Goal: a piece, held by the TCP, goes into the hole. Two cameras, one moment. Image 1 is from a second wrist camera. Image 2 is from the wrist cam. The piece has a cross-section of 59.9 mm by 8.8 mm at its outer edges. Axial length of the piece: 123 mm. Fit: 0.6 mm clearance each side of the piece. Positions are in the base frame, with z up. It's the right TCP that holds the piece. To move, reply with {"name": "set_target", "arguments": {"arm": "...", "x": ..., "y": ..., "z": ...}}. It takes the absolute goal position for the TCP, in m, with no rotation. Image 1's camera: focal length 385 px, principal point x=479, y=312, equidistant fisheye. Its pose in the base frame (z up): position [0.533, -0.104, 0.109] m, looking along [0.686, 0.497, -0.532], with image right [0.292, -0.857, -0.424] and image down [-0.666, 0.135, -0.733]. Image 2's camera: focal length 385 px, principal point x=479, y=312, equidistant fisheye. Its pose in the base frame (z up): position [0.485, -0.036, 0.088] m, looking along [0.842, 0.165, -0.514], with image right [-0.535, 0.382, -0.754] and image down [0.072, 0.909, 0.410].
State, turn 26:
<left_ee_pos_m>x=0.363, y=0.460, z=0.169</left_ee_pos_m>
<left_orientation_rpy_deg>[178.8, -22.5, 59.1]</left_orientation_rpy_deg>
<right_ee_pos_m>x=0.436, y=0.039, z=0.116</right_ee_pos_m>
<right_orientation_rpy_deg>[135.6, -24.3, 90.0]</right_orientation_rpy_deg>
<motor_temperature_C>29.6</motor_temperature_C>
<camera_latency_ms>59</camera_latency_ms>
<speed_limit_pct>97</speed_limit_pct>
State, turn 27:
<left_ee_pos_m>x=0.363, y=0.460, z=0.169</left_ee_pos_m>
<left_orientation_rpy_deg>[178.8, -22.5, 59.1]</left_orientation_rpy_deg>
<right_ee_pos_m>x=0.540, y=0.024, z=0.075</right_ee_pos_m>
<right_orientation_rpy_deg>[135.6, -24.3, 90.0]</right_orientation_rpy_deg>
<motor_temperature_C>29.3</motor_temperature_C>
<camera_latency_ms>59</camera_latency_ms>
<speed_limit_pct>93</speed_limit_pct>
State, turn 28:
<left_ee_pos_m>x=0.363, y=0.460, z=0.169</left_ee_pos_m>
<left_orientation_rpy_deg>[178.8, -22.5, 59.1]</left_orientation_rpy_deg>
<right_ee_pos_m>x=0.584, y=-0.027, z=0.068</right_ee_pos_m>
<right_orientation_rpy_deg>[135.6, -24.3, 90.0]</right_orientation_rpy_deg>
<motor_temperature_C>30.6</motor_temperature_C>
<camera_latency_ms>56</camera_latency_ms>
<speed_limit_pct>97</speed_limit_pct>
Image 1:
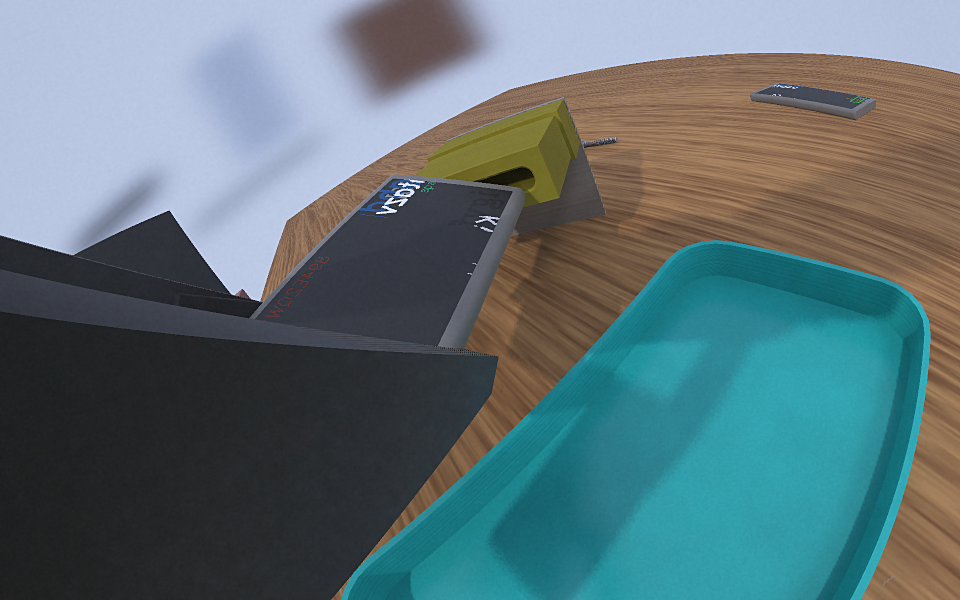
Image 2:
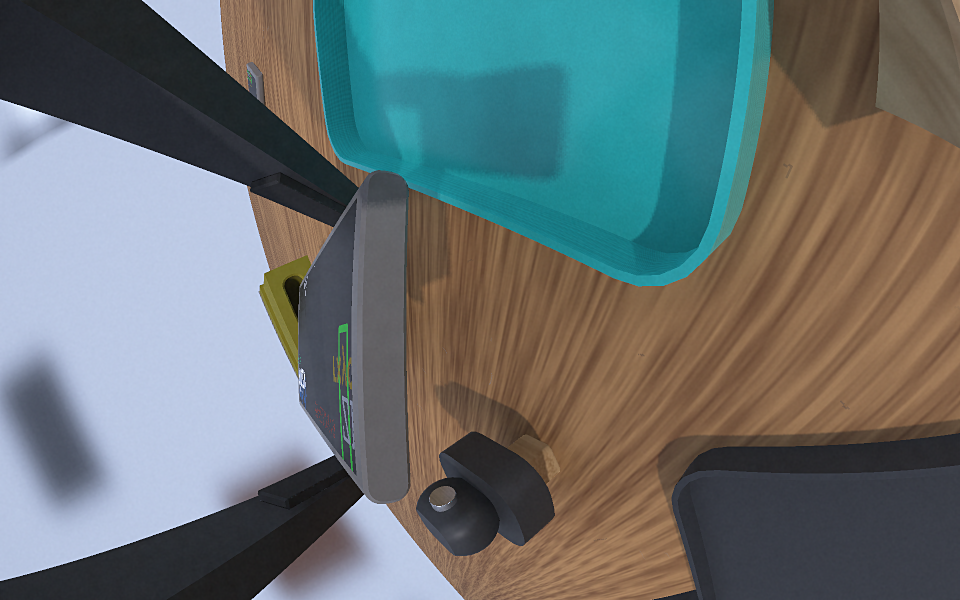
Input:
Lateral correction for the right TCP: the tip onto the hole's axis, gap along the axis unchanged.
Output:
{"name": "set_target", "arguments": {"arm": "right", "x": 0.584, "y": -0.029, "z": 0.061}}

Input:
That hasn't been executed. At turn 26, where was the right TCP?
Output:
x=0.436, y=0.039, z=0.116
